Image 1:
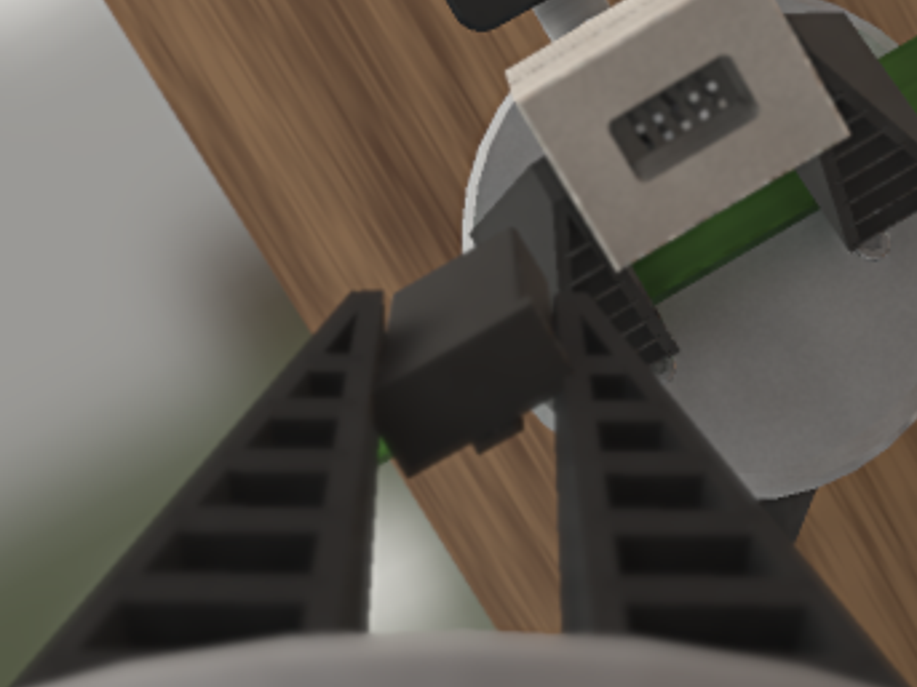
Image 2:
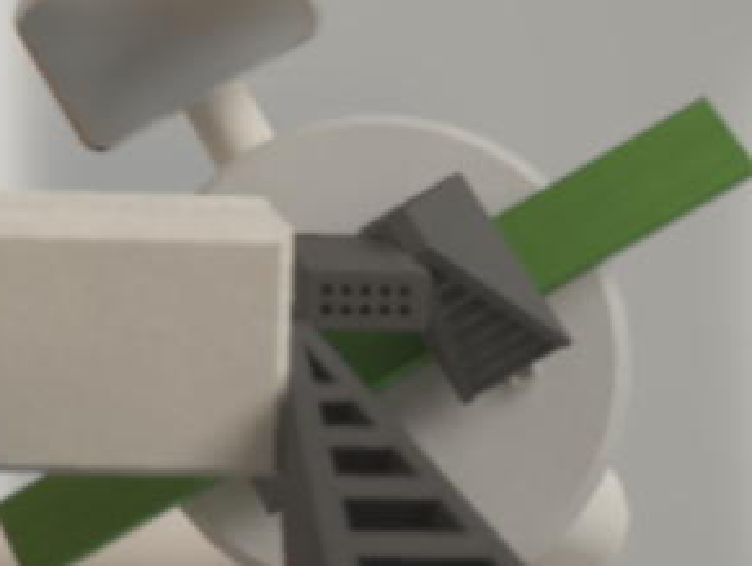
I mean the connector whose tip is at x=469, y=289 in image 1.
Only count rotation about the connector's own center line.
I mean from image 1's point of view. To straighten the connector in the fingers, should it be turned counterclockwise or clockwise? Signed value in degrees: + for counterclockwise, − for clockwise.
-31
